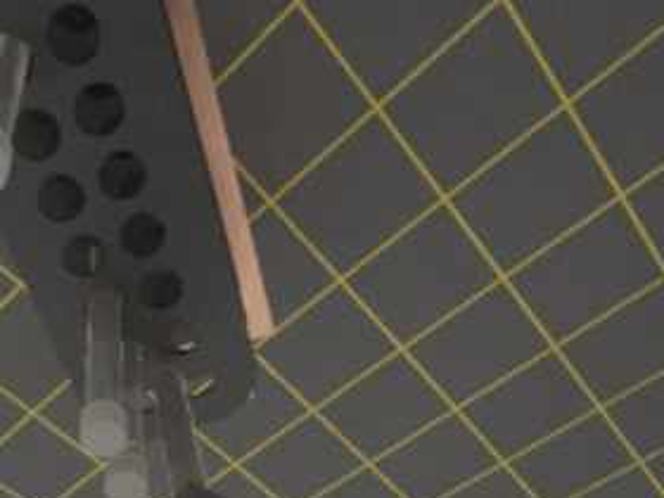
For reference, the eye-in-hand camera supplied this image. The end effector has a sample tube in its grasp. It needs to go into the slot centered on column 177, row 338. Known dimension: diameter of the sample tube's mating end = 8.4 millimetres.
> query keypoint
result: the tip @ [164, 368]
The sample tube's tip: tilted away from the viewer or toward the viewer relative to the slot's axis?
Away
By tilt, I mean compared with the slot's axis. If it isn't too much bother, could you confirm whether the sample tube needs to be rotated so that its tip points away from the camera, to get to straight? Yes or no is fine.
No
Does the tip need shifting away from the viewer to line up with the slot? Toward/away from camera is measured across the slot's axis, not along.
No
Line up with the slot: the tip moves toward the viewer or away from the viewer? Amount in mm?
Toward, 7.9 mm
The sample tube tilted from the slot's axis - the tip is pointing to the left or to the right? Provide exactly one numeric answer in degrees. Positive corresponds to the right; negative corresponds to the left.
-4
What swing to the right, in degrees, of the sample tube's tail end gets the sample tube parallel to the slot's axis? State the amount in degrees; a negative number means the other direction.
-4
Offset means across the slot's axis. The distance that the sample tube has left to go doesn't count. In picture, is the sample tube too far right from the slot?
No
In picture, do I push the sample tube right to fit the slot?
Yes
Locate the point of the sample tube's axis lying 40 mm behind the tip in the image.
[182, 455]
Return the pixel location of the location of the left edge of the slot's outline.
[156, 340]
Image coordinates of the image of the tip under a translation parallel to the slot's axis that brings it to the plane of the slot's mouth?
[164, 364]
